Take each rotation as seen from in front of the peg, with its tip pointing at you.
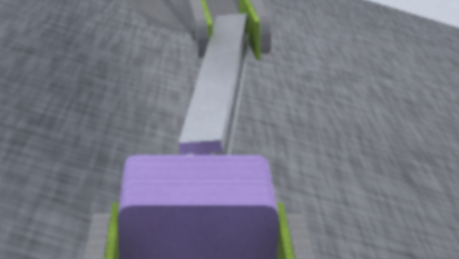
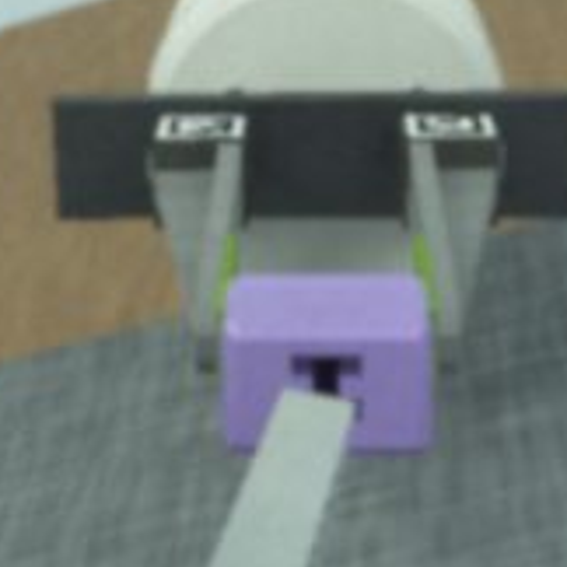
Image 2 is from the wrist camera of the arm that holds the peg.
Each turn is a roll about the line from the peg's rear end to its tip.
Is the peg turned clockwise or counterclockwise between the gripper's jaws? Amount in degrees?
Counterclockwise, 5.7°
